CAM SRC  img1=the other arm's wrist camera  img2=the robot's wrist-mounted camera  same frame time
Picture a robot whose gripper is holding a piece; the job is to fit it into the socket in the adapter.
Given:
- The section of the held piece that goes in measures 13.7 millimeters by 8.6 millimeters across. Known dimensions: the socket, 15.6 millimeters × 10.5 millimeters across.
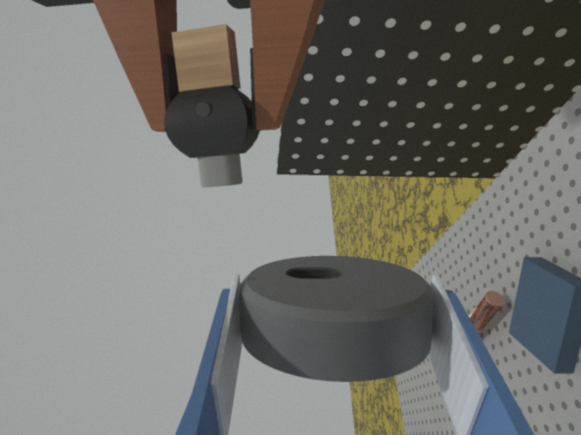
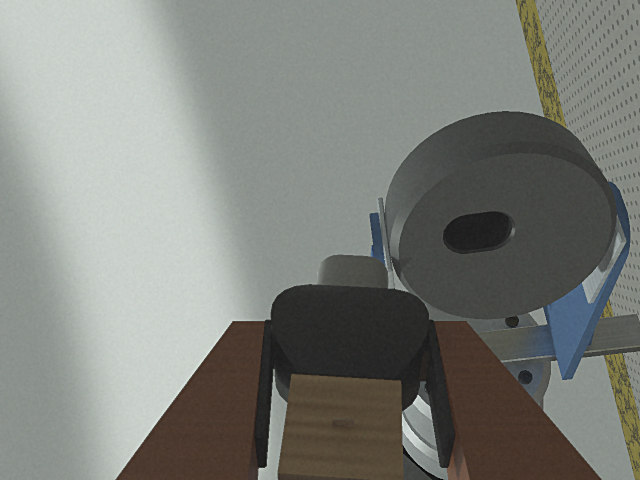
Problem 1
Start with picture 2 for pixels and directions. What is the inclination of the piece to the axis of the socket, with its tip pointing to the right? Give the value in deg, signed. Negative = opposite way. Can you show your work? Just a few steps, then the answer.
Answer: Tip at (352, 271)
30 mm back along its center line: (345, 397)
If it were straight, that would be at (362, 395)
The difference has a component of 16.9 px to the left
At about 6.29 px/mm, that's 16.9 / 6.29 = 2.7 mm
Its rear end leans asin(2.7 / 30) = 5° that way, so its tip points to the right
Answer: 5
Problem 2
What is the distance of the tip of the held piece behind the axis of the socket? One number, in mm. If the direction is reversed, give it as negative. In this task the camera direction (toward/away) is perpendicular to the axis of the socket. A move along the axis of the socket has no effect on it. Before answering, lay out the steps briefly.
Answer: Picture 2: tip at (352, 271), socket at (479, 233)
Picture 1: tip at (221, 185), socket at (314, 272)
Let g be the gap along the axis, d the offset away from picture 2's camera, and s the offset to the right in picture 2
s ≈ -27.5 mm
In picture 2 it looks -0.4 mm out along the axis: 0.64 g + 0.76 d + 0.11 s = -0.4
In picture 1 it looks 27.2 mm out along the axis: 0.96 g - 0.28 d + 0.04 s = 27.2
Solving: g = 24.5 mm, d = -17.2 mm
Answer: -17.2
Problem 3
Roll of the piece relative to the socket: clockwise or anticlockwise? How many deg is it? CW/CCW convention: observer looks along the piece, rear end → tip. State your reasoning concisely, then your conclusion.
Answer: Across its tip, its midline runs from (319, 269) to (385, 273)
Matched to the socket, that would run from (320, 273) to (385, 269)
So it's rolled about 9° clockwise
Answer: 9° clockwise
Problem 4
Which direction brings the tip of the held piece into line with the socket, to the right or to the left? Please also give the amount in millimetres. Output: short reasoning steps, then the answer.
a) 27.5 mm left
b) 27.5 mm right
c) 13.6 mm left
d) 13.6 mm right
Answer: Tip at (352, 271), socket at (479, 233)
Gap along the axis ≈ 24.5 mm
Pushed straight in, it lands at (347, 200)
Its miss has a component of 121.8 px to the left
Scale that way ≈ 4.43 px/mm
Offset = 121.8 / 4.43 = 27.5 mm
Answer: b
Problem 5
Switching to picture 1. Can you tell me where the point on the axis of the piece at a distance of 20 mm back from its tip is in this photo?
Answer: (214, 121)
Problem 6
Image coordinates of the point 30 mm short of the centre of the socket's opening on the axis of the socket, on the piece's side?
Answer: (314, 169)
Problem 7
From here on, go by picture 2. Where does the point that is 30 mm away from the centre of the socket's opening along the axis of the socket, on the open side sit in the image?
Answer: (510, 325)
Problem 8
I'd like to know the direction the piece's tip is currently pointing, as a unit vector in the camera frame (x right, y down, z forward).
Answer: [0.08, -0.62, 0.78]
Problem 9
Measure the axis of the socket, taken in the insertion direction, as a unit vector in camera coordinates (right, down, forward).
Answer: [-0.01, -0.61, 0.79]
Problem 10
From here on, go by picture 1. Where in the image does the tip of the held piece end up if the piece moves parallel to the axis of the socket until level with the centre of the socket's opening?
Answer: (223, 259)
